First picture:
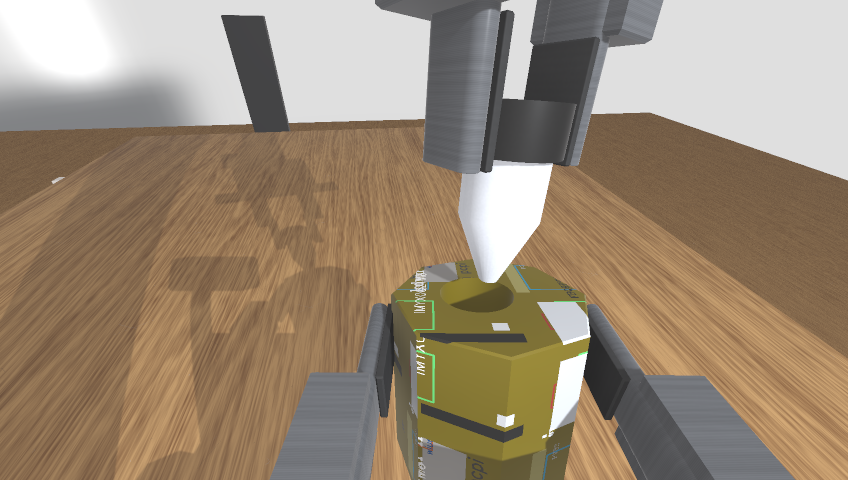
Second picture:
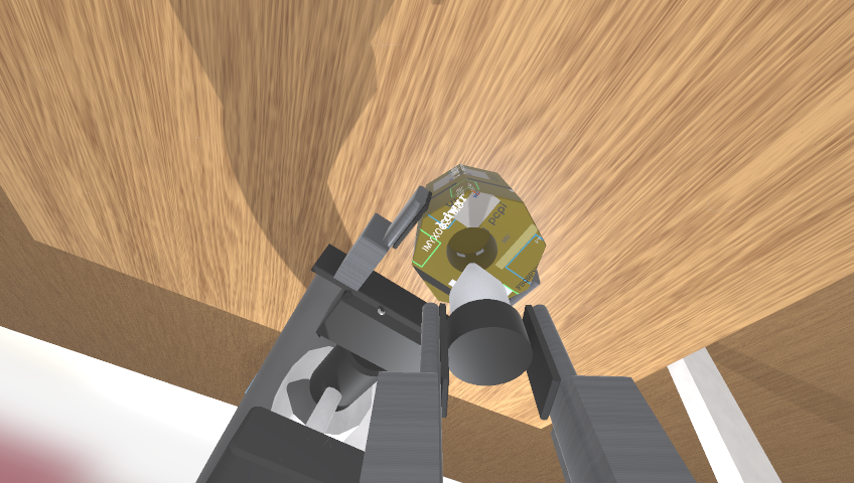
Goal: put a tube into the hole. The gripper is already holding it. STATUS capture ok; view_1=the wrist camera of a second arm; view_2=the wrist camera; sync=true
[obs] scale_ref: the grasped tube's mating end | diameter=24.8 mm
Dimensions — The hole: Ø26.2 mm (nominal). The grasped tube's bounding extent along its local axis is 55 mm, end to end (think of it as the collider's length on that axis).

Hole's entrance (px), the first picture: (476, 293)
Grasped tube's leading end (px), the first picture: (488, 278)
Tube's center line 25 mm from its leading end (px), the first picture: (499, 207)
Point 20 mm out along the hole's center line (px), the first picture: (479, 240)
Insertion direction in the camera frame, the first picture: [0.01, 0.95, 0.31]
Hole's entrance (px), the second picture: (471, 251)
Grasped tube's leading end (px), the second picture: (472, 268)
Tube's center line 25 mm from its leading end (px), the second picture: (478, 301)
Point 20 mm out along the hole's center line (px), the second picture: (476, 269)
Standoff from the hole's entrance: 8 mm
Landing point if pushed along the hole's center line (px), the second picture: (470, 260)
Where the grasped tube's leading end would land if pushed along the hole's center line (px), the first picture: (486, 299)
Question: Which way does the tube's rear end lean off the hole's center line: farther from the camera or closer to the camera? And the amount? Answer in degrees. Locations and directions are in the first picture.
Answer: 4 degrees closer
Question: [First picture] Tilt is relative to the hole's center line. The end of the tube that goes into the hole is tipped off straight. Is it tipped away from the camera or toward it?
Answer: away
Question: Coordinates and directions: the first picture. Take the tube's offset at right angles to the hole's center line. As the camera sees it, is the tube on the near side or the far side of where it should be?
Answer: the near side
